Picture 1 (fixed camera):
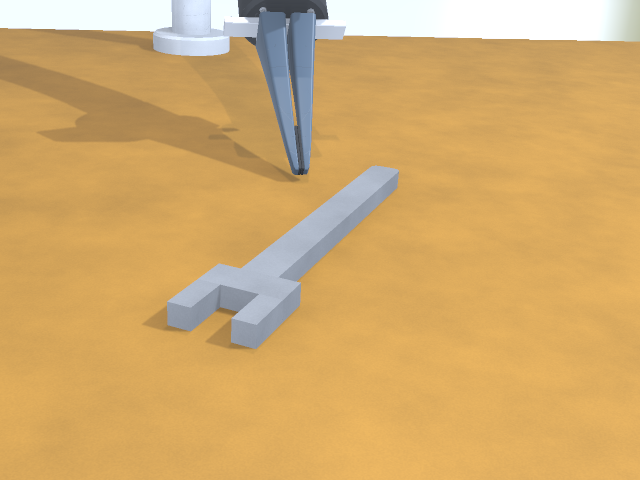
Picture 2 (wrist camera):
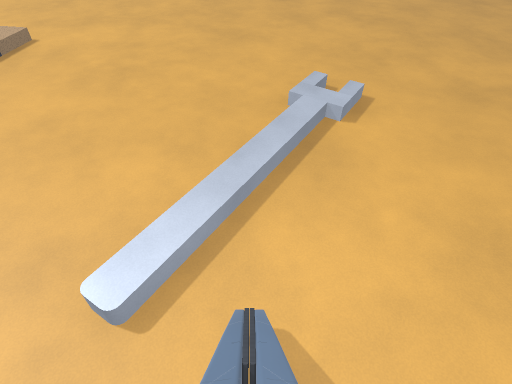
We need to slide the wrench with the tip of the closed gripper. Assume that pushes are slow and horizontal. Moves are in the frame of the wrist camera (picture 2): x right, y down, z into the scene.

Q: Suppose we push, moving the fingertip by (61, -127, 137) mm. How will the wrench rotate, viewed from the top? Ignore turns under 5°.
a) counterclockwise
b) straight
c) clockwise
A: a

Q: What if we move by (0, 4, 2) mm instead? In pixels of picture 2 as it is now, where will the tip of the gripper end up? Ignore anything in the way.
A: (248, 328)
